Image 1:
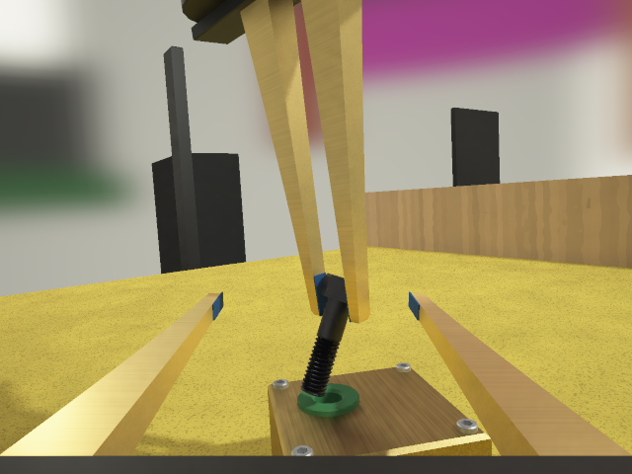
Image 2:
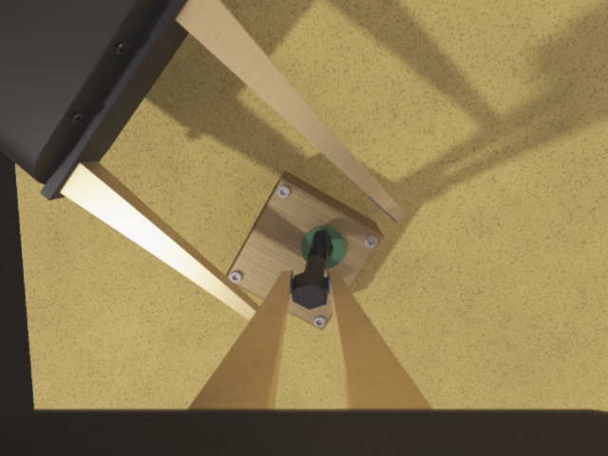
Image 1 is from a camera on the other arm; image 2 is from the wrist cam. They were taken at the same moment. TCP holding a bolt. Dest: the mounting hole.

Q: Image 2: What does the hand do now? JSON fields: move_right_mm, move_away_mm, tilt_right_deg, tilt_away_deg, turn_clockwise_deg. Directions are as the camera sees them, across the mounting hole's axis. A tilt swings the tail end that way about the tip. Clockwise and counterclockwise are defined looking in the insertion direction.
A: {"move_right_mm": 0.5, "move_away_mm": 8.4, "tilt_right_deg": 8, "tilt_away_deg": -20, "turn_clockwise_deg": 0}
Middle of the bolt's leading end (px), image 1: [312, 391]
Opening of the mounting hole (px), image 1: [328, 395]
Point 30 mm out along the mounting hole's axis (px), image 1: [324, 321]
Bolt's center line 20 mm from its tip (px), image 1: [327, 341]
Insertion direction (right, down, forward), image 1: [0.06, 0.99, 0.09]
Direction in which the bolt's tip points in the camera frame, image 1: [-0.30, 0.95, -0.05]
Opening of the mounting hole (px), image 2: [323, 248]
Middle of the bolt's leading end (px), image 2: [322, 236]
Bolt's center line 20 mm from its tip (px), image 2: [316, 260]
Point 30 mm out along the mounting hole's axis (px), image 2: [323, 268]
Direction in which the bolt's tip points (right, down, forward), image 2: [0.16, -0.56, 0.81]
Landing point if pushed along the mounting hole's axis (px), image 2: [322, 234]
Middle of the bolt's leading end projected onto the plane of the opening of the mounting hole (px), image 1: [313, 403]
